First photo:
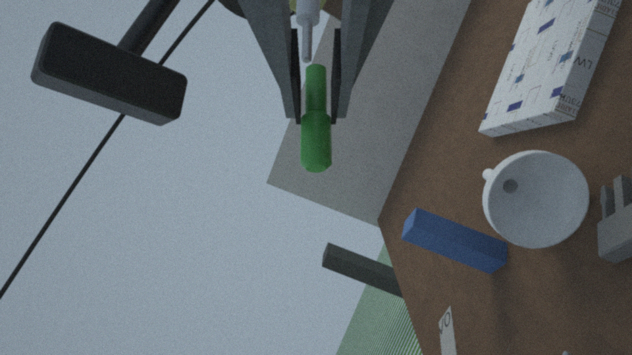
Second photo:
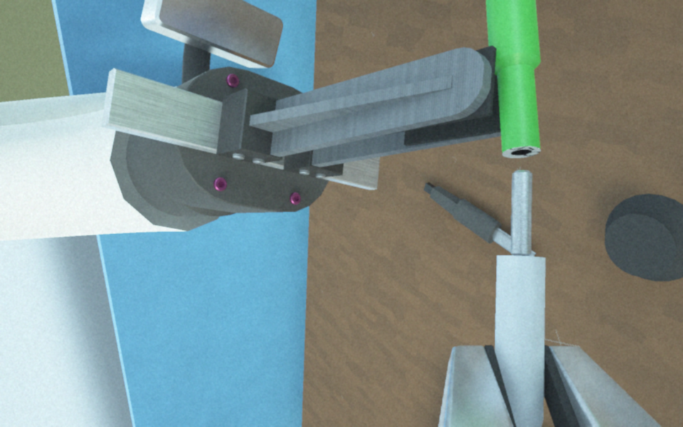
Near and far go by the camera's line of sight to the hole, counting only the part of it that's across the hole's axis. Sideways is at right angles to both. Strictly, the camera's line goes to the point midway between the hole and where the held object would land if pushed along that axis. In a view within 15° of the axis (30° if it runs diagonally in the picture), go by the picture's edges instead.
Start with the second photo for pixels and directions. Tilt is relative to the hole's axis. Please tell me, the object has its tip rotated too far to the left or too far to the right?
Too far to the right.
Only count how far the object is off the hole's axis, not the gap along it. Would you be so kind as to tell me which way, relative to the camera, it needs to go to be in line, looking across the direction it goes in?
Away from the camera
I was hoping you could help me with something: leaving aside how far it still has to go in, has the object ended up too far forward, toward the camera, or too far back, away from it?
forward
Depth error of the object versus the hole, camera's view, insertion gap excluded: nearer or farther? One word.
nearer
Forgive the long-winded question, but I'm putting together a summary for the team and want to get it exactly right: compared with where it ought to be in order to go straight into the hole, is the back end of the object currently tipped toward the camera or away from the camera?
Away
